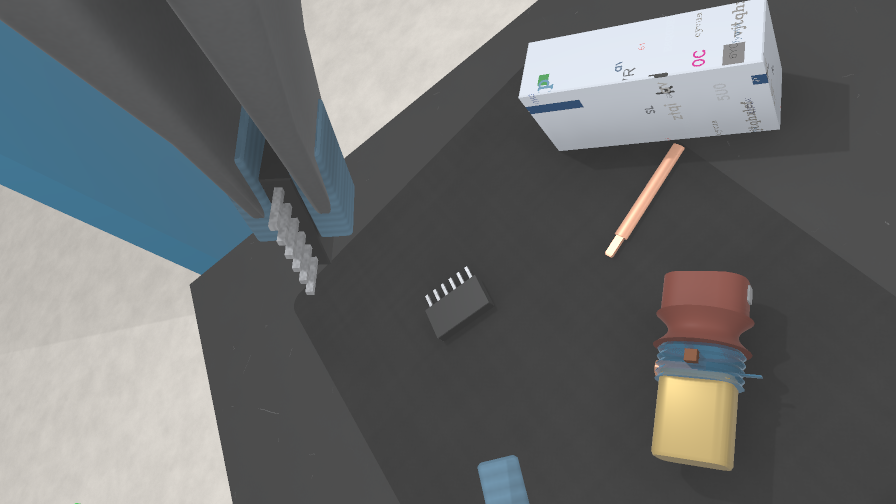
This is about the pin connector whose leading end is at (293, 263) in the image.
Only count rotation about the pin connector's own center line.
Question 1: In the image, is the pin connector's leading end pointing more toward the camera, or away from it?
Toward
